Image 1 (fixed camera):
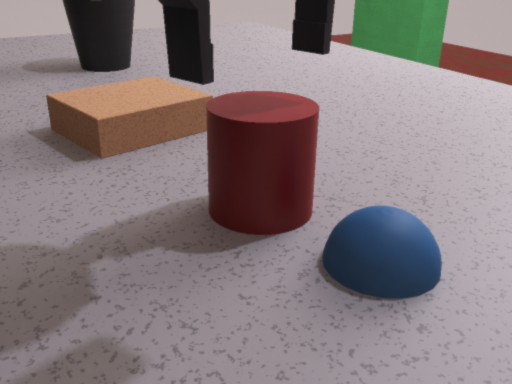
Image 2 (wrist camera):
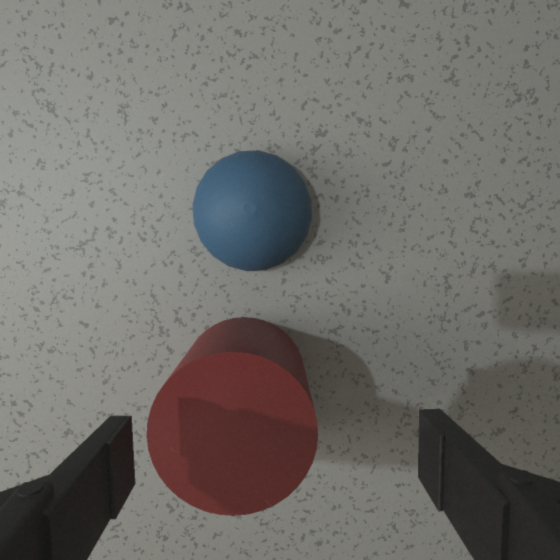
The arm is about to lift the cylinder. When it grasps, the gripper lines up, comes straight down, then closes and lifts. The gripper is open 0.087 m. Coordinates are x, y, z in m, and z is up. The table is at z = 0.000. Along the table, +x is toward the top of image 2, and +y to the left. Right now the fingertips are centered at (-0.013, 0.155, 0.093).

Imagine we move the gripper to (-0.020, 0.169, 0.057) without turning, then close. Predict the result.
It's held firmly, and lifts cleanly.

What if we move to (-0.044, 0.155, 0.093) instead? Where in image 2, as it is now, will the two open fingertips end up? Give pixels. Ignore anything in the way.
(137, 544) and (414, 537)

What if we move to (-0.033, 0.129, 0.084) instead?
(223, 495) and (483, 489)

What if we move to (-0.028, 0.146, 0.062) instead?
(183, 448) and (411, 443)

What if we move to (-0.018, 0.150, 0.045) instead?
(182, 404) and (390, 400)
